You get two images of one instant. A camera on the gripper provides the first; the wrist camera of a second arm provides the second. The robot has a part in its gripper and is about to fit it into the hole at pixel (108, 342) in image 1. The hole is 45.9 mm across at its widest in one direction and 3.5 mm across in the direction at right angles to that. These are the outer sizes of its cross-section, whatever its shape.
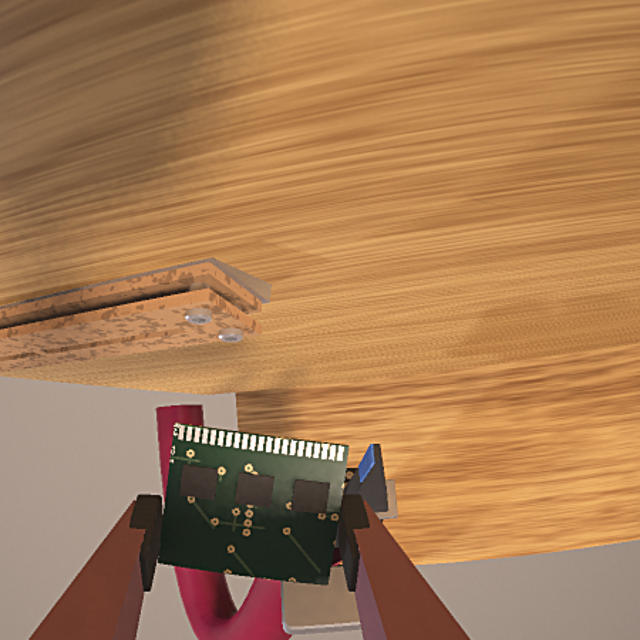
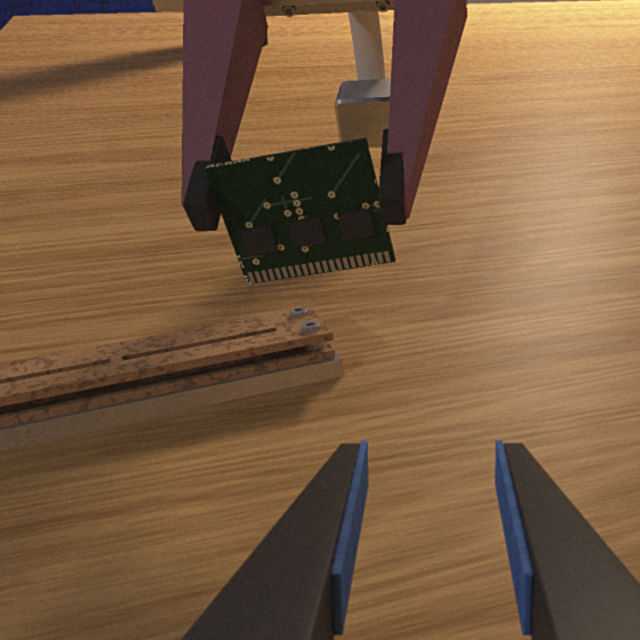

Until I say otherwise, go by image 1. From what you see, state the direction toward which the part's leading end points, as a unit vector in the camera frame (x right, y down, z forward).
[0.13, -0.99, 0.10]
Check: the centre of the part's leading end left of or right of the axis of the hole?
right
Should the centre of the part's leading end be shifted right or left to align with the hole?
left
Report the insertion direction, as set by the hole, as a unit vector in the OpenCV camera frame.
[0.00, -0.94, 0.33]
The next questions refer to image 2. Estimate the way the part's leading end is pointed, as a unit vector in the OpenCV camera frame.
[0.19, 0.83, 0.53]
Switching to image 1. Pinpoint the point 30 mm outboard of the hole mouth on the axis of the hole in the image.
(101,458)
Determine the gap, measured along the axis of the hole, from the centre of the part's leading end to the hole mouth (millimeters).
22.7 mm
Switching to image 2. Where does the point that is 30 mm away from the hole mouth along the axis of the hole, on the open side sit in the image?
(187,248)
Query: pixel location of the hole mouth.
(202,343)
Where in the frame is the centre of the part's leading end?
(320,272)
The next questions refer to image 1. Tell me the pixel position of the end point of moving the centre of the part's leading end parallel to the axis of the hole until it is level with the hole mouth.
(262,347)
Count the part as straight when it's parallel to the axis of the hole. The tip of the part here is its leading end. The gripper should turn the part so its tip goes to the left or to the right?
So the tip goes to the left.
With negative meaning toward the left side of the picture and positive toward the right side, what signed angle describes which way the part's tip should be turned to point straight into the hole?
-6°
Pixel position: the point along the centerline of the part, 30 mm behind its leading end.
(246,549)
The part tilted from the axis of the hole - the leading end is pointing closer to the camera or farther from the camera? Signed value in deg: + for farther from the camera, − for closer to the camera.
-14
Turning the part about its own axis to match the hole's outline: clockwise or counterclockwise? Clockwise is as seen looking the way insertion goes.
counterclockwise
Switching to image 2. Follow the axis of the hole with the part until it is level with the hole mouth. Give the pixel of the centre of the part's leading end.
(328,345)
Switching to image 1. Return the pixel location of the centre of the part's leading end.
(262,434)
